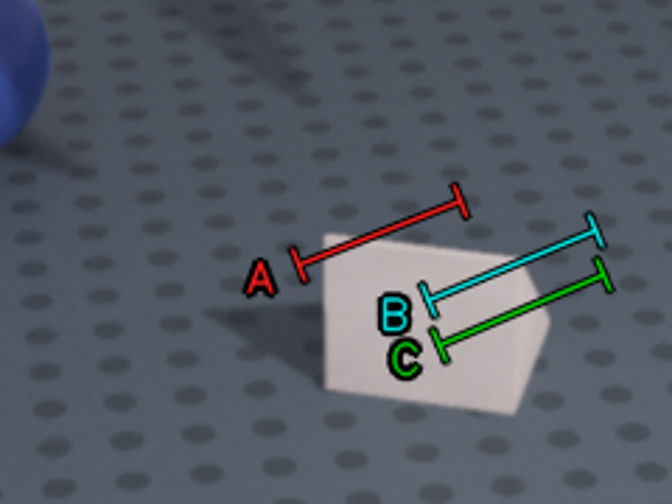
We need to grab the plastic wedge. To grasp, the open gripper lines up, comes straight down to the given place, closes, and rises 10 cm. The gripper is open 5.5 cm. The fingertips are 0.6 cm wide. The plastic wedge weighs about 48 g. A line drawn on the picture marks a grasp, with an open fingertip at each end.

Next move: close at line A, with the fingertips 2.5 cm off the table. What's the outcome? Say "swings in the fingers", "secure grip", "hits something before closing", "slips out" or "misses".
misses
